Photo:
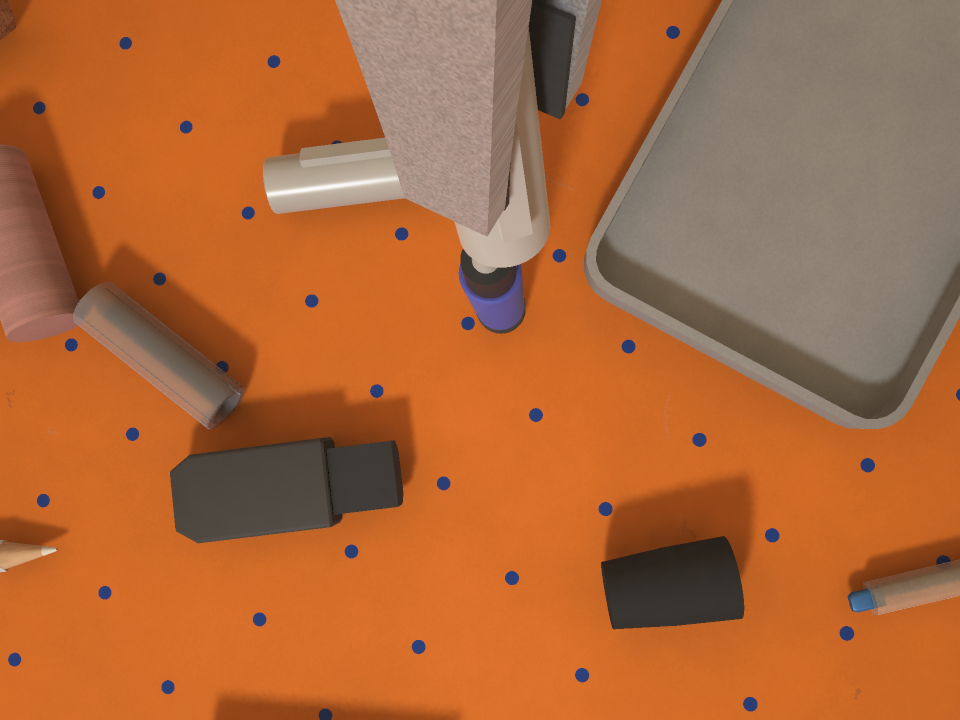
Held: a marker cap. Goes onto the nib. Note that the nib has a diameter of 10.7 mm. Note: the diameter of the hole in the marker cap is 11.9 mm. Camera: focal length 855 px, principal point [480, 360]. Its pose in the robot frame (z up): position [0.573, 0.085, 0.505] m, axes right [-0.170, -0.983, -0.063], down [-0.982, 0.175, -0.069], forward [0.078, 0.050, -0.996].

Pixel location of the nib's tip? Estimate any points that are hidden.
[483, 249]
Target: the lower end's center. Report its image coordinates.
[504, 229]
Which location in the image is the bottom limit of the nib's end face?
[483, 258]
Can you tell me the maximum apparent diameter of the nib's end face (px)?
18 px
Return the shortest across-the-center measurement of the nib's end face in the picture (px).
18 px
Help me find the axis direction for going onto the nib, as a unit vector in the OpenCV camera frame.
[0.06, 0.07, 1.00]
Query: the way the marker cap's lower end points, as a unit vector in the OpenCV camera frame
[0.14, 0.42, 0.90]
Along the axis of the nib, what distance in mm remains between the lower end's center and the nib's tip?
Can't tell exactly from nearly end-on: probably 0 to 16 mm. A look from the side would help.
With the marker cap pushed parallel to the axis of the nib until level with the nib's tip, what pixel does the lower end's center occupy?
[506, 239]
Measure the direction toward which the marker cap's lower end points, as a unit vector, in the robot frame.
[-0.37, -0.01, -0.93]
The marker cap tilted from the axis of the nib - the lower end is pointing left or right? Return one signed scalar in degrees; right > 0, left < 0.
4
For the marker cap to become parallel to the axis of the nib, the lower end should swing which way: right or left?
left
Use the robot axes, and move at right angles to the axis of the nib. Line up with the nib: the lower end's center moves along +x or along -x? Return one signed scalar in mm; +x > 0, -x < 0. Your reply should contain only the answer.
-1
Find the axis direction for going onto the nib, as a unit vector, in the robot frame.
[0.00, 0.00, -1.00]
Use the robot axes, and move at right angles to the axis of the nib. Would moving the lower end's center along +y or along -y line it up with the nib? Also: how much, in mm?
+y, 4 mm
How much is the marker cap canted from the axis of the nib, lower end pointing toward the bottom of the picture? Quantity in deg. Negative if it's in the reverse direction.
21
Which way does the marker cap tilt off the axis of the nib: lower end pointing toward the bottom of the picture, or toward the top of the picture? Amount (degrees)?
down, 21°
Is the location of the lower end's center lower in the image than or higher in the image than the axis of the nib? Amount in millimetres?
higher, 2 mm
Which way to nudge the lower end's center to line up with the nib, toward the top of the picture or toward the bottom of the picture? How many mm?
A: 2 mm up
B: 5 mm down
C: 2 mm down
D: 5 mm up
C
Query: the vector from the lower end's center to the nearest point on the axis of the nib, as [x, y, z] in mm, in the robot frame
[-0.8, 4.2, 0.0]
